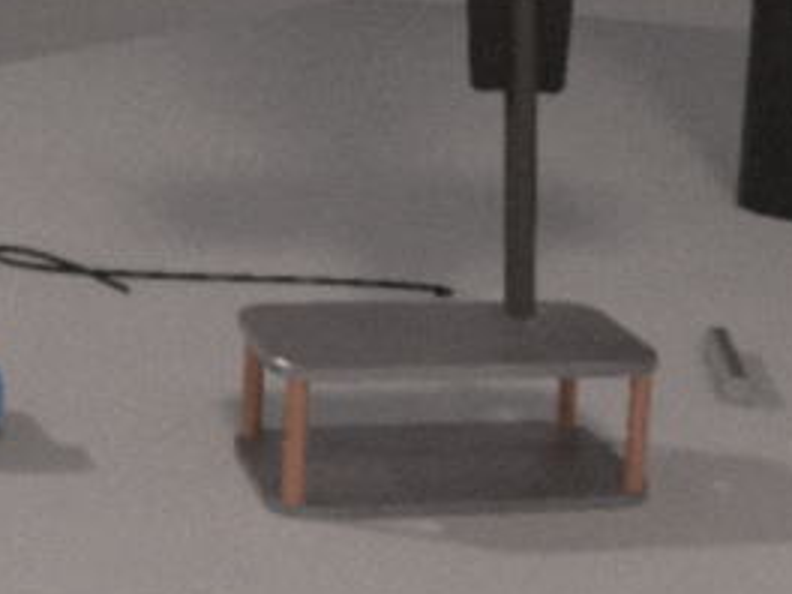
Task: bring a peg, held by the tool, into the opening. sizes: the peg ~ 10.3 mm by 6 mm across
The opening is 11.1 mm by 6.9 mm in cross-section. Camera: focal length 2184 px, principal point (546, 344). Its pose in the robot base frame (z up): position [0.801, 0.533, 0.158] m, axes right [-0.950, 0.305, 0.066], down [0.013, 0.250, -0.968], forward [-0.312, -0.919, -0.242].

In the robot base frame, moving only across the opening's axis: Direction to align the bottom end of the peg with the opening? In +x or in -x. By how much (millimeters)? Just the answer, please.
-x, 9 mm

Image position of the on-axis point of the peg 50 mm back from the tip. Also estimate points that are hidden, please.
(520, 102)

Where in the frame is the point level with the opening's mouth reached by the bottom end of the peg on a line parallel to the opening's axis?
(518, 337)

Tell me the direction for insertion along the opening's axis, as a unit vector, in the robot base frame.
[0.00, 0.00, -1.00]

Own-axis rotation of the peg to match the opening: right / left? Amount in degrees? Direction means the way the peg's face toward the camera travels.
Unclear from this view: probably between 8.0 degrees left and 24.0 degrees right. A closer look or another angle would help.

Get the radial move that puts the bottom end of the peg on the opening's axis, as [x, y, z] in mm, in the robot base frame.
[-8.9, -13.2, 0.0]

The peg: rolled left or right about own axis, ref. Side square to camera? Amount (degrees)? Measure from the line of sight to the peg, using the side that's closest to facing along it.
Can't tell exactly from this view: probably between 12.0 degrees right and 44.0 degrees right. A closer look or another angle would help.

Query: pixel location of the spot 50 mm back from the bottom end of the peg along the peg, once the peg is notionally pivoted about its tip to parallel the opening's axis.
(533, 102)

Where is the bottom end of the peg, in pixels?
(520, 314)

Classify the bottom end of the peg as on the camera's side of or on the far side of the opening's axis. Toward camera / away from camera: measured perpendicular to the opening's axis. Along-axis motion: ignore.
camera's side

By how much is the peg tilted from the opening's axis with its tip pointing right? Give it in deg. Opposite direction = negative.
3.5

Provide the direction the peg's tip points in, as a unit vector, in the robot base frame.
[-0.06, 0.00, -1.00]

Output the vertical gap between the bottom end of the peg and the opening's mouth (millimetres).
6 mm
